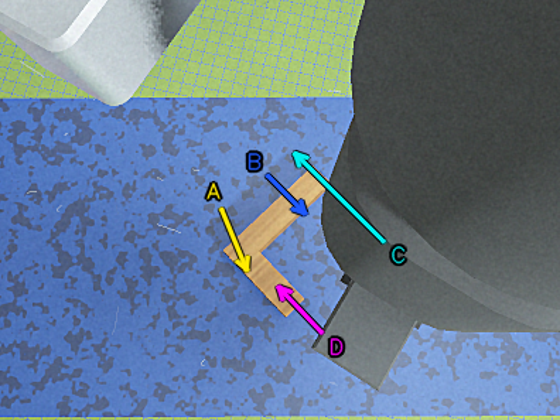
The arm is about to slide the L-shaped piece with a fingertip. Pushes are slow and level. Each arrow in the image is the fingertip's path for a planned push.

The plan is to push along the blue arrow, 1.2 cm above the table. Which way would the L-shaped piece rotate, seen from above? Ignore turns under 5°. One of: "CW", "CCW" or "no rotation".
CW
